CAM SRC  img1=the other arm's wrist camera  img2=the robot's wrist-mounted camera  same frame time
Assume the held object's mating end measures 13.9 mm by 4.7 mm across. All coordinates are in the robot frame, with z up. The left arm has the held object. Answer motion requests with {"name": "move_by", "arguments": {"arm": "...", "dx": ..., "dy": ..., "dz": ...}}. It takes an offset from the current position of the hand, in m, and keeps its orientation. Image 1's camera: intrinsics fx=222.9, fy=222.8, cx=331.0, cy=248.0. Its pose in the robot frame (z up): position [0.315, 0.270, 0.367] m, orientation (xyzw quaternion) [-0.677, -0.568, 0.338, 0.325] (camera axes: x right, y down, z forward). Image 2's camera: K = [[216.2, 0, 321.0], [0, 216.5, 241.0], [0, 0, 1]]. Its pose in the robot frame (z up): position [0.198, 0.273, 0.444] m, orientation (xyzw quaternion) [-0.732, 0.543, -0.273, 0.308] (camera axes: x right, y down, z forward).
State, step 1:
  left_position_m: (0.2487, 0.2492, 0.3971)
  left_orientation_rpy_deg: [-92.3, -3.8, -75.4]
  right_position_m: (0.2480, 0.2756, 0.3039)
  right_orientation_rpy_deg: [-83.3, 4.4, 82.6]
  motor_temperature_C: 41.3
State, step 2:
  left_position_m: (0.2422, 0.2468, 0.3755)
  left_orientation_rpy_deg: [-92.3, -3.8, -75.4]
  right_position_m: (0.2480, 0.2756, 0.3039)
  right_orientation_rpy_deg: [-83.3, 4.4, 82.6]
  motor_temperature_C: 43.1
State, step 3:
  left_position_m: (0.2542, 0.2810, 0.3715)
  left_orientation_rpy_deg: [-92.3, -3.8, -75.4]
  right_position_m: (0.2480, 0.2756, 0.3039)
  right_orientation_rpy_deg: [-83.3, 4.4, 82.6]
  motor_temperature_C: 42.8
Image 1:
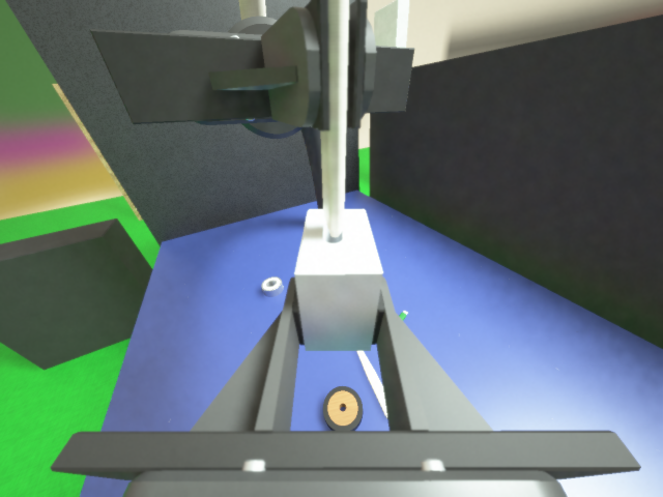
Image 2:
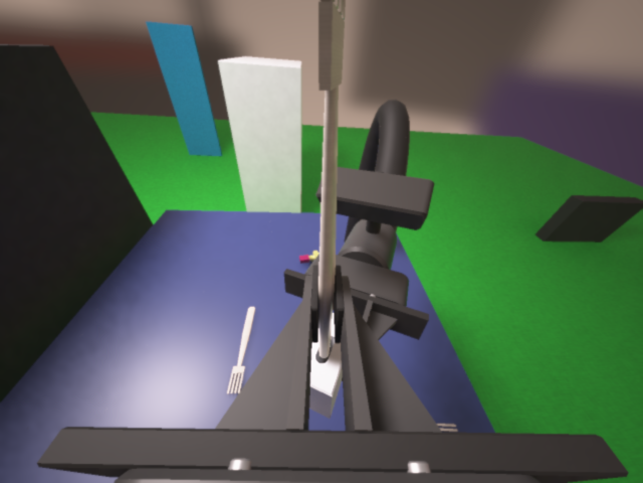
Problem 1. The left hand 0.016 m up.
{"name": "move_by", "arguments": {"arm": "left", "dx": 0.0000, "dy": 0.0000, "dz": 0.0160}}
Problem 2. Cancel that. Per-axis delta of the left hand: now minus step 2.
(0.0120, 0.0342, -0.0040)
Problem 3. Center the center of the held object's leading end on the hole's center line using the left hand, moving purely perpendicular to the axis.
{"name": "move_by", "arguments": {"arm": "left", "dx": -0.0002, "dy": 0.0000, "dz": 0.0000}}
